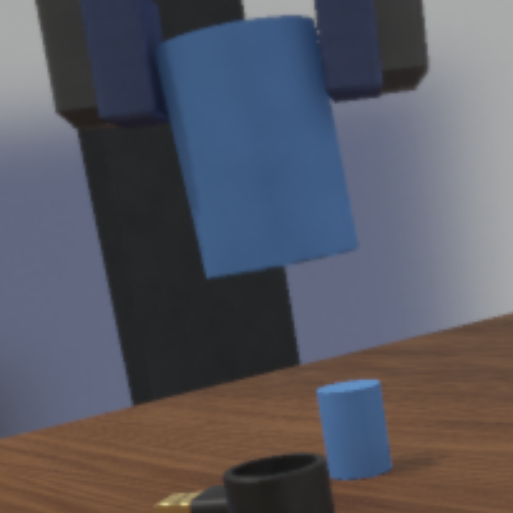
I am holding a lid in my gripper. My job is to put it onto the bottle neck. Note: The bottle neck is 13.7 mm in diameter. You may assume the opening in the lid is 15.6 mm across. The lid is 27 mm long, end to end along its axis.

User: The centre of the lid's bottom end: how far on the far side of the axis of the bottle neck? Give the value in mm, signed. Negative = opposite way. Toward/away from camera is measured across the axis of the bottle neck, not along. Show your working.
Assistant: Leading end at (283, 264), bottle neck at (274, 465)
Gap along the axis ≈ 24.8 mm
Pushed straight on, it lands at (313, 456)
Its miss has a component of 3.1 px to the far side
Scale that way ≈ 1.57 px/mm
Offset = 3.1 / 1.57 = 2.0 mm
So: 2.0
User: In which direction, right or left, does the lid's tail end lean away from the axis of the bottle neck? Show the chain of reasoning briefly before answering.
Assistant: Leading end at (283, 264)
20 mm back along its center line: (247, 97)
If it were straight, that would be at (256, 95)
The difference has a component of 8.9 px left
At about 8.31 px/mm, that's 8.9 / 8.31 = 1.1 mm
Its tail end leans asin(1.1 / 20) = 3° that way, so its leading end points right
So: left
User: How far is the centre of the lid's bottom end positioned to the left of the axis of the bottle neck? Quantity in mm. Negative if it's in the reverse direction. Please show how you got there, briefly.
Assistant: Leading end at (283, 264), bottle neck at (274, 465)
Gap along the axis ≈ 24.8 mm
Pushed straight on, it lands at (313, 456)
Its miss has a component of 40.5 px right
Scale that way ≈ 7.7 px/mm
Offset = 40.5 / 7.7 = 5.3 mm
So: -5.3
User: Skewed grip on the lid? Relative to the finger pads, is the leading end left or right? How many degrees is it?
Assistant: right, 4°
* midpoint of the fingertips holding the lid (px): (247, 108)
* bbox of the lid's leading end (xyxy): [207, 248, 359, 279]
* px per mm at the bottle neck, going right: 7.8
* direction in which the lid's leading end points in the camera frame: [0.19, 0.95, 0.26]
